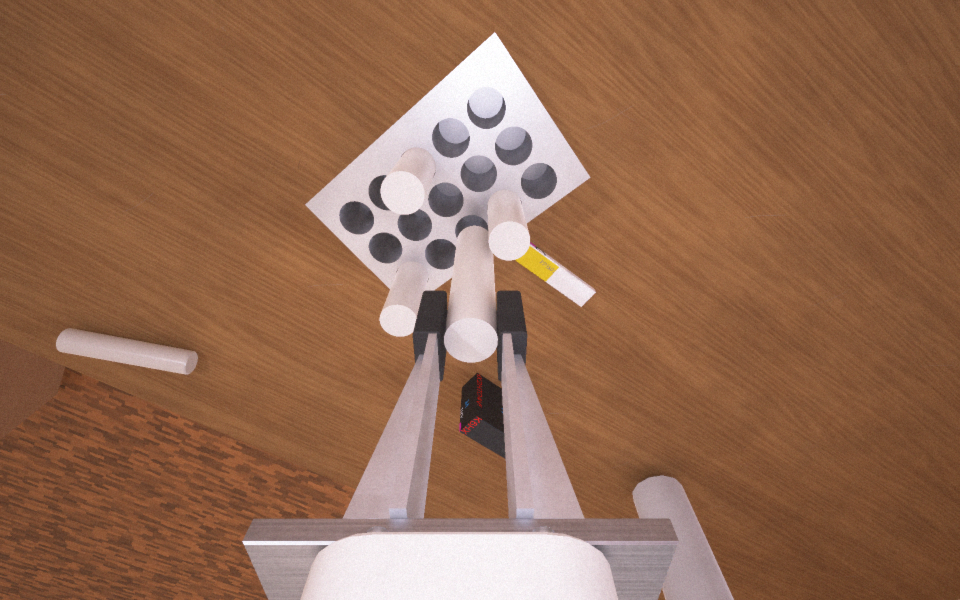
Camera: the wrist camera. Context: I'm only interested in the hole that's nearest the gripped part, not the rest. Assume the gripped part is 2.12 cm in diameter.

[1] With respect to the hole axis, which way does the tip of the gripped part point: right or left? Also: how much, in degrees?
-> 0°
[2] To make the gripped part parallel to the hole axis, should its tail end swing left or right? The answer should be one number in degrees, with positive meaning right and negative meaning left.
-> 0
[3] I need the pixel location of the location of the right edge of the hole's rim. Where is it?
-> (489, 232)
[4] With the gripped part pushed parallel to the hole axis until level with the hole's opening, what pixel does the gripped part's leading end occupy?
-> (475, 229)
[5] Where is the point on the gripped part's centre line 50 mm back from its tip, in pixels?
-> (473, 279)
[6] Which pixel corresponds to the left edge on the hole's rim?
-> (455, 230)
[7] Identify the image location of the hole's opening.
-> (472, 231)
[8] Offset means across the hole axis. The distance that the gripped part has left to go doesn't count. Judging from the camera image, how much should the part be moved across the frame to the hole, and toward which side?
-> 1.9 mm toward the left
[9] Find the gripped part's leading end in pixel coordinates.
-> (474, 242)
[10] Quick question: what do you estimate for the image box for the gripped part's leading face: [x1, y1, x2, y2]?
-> [458, 226, 490, 256]
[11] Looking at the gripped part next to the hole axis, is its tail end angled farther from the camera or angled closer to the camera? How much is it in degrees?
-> 0°
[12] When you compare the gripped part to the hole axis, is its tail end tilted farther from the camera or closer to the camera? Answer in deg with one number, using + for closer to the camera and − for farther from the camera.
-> 0
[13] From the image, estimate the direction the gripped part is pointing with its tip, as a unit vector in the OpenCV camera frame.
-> [0.00, -0.49, 0.87]
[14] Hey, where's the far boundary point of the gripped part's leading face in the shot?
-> (474, 256)
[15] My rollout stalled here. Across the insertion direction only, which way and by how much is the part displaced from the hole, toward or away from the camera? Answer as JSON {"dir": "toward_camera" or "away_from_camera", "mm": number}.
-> {"dir": "toward_camera", "mm": 1.4}
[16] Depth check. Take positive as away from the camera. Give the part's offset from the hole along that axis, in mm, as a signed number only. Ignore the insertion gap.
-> -1.4
